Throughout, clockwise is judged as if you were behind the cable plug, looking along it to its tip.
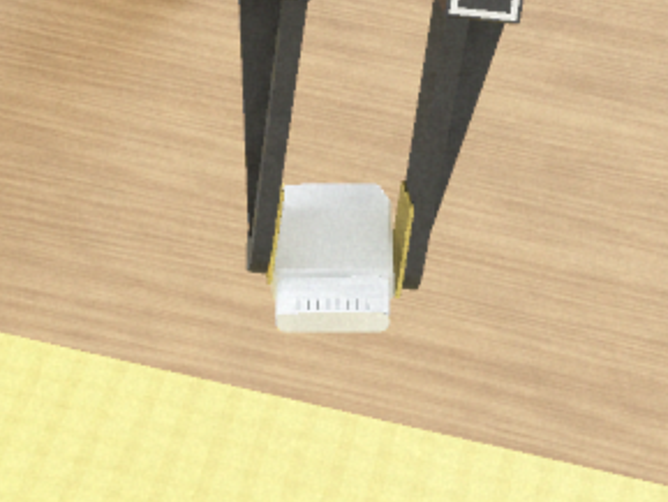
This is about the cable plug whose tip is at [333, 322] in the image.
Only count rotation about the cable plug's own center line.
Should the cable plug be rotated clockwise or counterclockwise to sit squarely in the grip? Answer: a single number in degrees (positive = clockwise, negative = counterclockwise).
-10
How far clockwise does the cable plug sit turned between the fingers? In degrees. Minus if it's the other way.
10
